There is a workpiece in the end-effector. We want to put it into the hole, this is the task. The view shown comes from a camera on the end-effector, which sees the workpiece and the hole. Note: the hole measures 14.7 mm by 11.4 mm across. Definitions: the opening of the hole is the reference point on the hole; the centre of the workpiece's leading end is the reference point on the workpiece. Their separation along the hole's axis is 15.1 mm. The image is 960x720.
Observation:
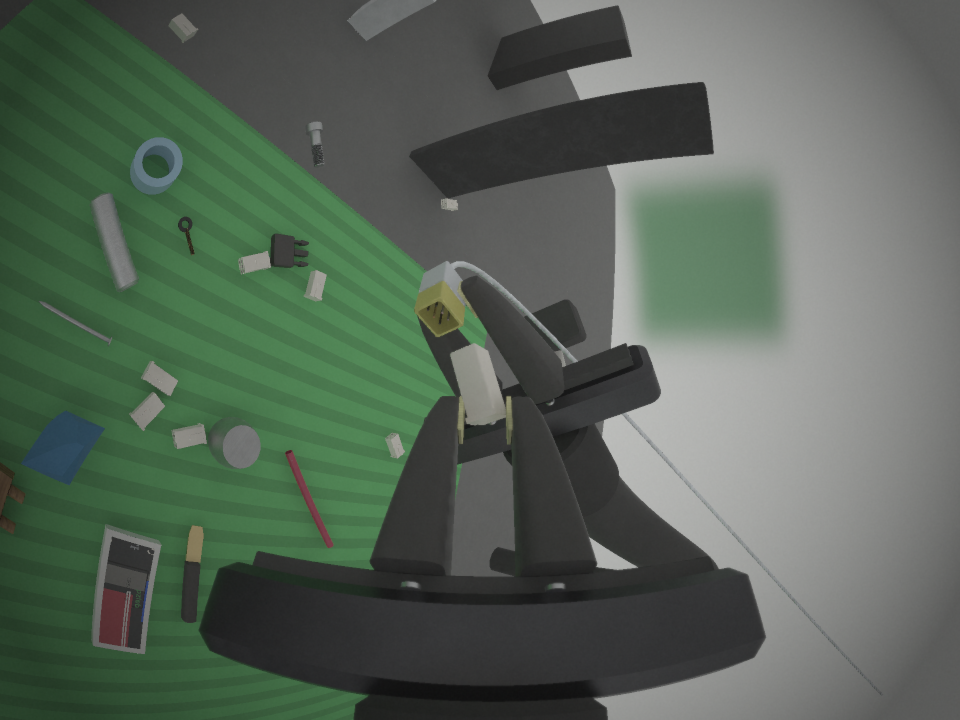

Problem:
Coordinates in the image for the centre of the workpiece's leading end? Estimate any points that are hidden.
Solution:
(469, 352)
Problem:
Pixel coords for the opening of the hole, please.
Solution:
(438, 318)
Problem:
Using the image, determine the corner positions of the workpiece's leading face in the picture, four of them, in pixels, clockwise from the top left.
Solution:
(448, 353), (474, 342), (488, 350), (464, 360)
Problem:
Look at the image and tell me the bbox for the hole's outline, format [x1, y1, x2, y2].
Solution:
[416, 300, 460, 335]
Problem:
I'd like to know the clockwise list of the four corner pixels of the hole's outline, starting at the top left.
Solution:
(416, 311), (439, 300), (460, 325), (437, 335)
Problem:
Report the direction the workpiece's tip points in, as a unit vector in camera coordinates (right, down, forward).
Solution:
[-0.27, -0.91, 0.30]
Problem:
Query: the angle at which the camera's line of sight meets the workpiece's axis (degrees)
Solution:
71 degrees
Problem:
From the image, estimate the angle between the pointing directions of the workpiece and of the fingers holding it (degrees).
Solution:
37 degrees
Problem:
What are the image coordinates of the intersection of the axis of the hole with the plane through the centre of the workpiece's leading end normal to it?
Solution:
(434, 343)
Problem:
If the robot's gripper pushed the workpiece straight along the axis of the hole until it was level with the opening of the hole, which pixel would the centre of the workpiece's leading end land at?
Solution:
(471, 326)
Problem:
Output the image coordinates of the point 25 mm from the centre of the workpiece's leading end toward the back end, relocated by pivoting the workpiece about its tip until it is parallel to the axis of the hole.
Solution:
(465, 402)
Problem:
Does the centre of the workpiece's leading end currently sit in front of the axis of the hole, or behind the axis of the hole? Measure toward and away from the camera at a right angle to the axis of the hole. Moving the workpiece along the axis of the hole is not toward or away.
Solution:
behind
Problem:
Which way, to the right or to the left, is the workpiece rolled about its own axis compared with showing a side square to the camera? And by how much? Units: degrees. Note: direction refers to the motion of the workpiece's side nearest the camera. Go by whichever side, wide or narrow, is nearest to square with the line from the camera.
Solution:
left, 19 degrees
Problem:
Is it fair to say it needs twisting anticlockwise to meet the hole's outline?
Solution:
Yes
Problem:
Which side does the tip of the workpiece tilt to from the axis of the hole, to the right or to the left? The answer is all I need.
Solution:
left
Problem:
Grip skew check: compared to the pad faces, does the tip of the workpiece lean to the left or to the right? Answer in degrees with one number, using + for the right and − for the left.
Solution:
-17
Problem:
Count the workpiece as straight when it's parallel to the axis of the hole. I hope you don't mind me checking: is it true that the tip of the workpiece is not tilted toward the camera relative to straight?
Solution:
No
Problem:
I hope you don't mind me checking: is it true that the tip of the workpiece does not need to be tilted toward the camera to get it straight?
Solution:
Yes
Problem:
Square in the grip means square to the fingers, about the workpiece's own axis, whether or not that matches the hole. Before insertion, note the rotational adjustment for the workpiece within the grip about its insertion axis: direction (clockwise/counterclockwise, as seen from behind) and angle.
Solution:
Clockwise, 22°
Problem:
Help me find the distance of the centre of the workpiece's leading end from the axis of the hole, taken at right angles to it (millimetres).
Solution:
13.8 mm
